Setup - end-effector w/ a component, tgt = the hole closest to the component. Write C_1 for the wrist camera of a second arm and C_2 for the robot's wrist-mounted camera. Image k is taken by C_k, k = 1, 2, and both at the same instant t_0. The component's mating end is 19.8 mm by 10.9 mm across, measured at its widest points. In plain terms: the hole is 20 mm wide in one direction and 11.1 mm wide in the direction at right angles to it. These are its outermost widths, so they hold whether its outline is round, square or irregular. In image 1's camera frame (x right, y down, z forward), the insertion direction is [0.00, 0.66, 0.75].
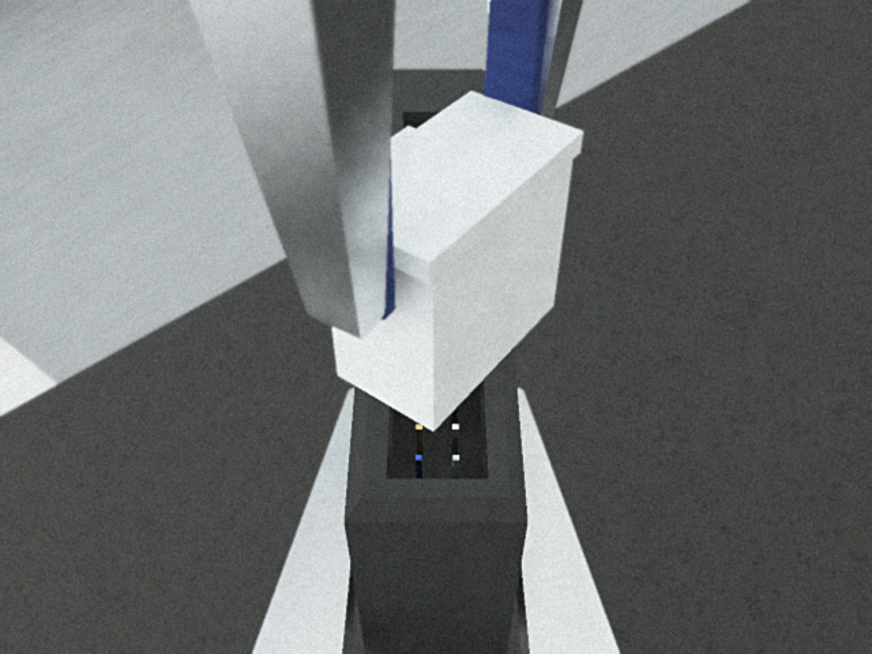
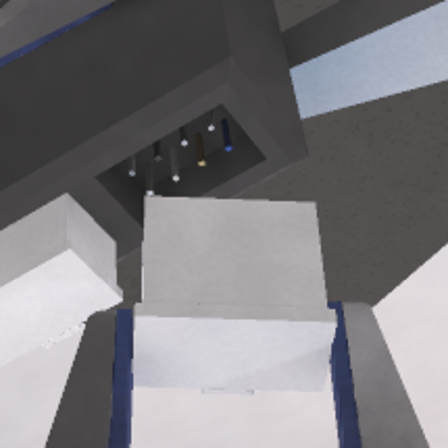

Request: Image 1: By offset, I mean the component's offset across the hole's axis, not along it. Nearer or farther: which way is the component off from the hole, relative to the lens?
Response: Nearer
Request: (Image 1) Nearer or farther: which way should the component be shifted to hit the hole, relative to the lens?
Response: Farther
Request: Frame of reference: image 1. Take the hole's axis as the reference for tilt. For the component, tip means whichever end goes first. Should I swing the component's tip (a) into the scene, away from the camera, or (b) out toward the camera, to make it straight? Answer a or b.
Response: a
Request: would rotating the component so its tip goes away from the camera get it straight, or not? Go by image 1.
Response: yes
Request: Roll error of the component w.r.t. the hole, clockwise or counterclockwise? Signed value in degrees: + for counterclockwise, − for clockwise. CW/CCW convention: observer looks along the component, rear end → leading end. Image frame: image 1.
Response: -36.8
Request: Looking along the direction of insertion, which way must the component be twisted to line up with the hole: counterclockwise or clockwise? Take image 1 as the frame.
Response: counterclockwise
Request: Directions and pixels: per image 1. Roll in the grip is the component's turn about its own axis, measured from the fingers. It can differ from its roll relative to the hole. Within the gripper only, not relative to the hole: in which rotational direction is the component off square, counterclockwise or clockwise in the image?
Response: Clockwise
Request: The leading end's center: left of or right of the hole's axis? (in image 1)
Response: Right
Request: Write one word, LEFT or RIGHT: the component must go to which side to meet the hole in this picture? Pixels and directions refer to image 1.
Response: LEFT
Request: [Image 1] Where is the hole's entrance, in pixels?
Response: x=437, y=404
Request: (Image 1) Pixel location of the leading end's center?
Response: x=450, y=341
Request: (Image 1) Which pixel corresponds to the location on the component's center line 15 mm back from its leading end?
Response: x=452, y=213
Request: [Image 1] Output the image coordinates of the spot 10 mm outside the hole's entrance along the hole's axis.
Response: x=437, y=349
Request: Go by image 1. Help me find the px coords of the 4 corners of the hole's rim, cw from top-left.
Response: x=392, y=339, x=481, y=339, x=488, y=478, x=386, y=478
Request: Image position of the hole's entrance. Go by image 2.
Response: x=180, y=167
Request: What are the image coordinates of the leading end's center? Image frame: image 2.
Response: x=227, y=231
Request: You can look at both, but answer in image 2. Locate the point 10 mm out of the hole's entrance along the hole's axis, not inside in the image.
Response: x=185, y=216
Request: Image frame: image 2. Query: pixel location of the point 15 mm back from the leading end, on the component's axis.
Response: x=230, y=323
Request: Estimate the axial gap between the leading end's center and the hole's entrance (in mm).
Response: 18.4 mm
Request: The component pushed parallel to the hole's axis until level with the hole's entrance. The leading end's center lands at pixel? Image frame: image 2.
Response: x=214, y=140
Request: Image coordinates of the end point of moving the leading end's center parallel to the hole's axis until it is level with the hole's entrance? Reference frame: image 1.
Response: x=448, y=448
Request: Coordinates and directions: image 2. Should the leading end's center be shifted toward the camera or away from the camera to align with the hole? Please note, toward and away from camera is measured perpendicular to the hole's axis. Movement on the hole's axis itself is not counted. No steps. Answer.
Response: Away
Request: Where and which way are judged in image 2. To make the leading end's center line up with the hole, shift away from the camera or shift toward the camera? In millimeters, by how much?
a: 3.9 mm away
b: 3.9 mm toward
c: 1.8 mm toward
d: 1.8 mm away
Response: a
